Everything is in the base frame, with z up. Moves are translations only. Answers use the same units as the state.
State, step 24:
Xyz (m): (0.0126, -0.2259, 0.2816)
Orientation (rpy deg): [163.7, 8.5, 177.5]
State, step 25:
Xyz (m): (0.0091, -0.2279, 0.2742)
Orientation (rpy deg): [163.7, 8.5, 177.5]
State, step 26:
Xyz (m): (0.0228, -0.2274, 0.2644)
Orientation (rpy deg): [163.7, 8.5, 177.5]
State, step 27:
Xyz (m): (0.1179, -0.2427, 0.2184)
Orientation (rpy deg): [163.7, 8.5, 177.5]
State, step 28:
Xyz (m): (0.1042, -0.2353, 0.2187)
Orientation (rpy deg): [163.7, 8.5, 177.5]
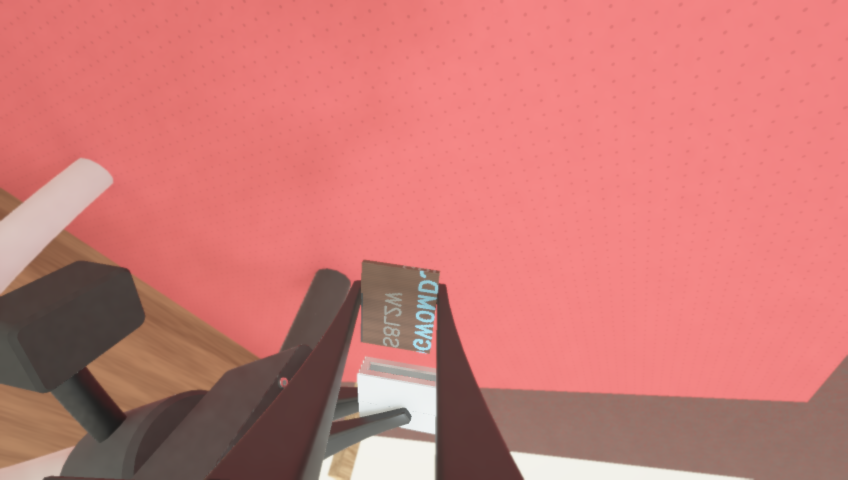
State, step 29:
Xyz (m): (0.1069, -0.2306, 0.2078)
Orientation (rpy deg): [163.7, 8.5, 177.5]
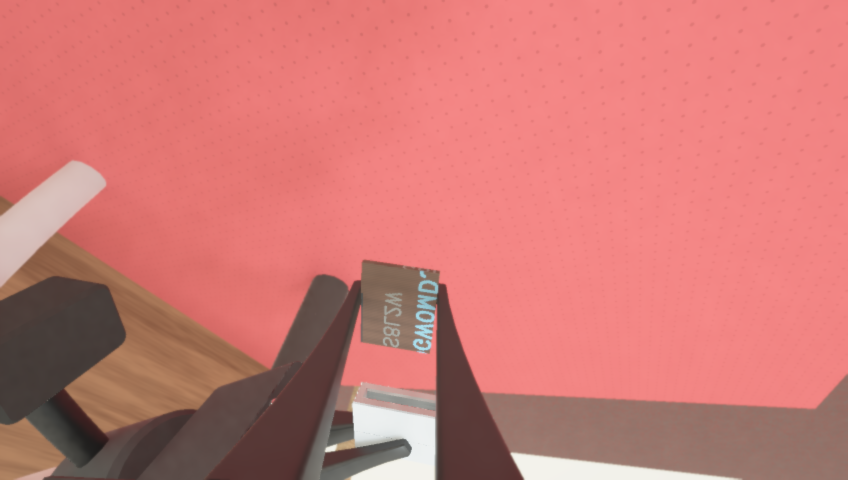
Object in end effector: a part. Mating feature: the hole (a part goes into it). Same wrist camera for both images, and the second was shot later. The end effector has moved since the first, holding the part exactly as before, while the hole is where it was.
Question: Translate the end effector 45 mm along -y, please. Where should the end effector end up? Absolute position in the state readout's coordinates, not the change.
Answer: (0.1069, -0.2756, 0.2078)

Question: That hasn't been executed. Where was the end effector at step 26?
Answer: (0.0228, -0.2274, 0.2644)
